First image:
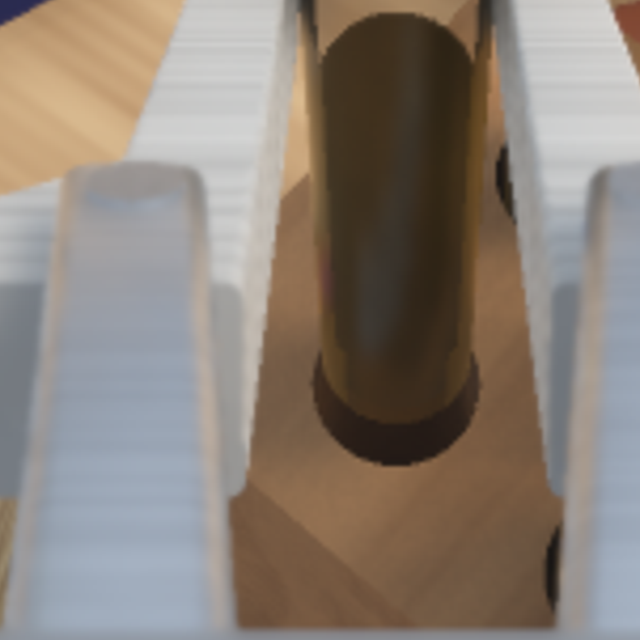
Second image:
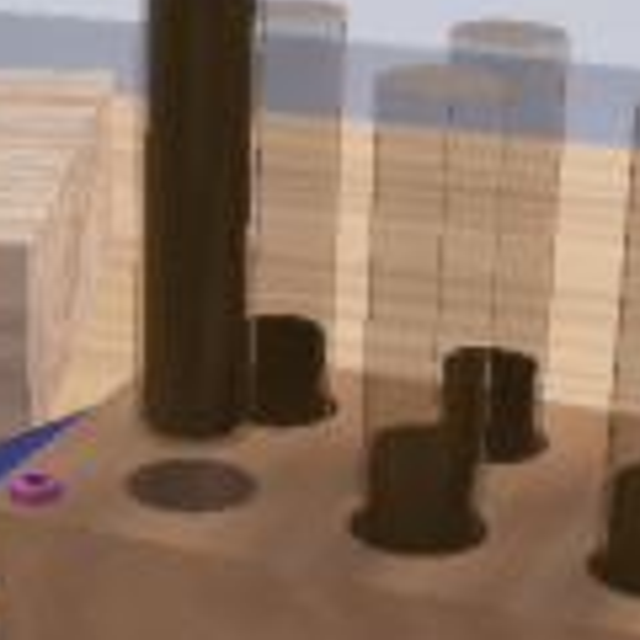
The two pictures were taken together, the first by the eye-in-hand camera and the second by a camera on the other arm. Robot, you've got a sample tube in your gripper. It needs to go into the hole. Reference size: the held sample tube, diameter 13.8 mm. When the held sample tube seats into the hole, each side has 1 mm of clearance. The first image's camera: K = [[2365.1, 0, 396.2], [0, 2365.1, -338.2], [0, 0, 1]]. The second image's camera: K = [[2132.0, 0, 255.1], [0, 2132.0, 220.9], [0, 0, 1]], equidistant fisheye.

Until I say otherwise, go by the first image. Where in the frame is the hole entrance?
(396, 382)

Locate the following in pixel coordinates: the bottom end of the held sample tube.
(396, 354)

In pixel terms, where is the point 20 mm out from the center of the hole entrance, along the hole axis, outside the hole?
(396, 295)

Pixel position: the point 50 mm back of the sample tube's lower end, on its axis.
(396, 94)

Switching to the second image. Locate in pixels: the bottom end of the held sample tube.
(192, 429)

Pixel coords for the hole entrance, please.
(191, 485)

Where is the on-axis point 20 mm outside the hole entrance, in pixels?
(194, 323)

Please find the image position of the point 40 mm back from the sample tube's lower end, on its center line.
(199, 91)

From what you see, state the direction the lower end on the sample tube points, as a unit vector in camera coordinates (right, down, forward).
[-0.03, 0.96, 0.29]

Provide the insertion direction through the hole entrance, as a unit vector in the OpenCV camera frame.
[-0.03, 0.96, 0.29]

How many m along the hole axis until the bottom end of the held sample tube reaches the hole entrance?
0.0070 m

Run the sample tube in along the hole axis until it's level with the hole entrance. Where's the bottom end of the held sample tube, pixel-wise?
(192, 485)

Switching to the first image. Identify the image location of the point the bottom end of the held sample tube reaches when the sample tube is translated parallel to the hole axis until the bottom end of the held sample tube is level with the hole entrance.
(396, 383)

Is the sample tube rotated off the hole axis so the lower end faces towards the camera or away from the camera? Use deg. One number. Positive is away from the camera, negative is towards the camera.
0
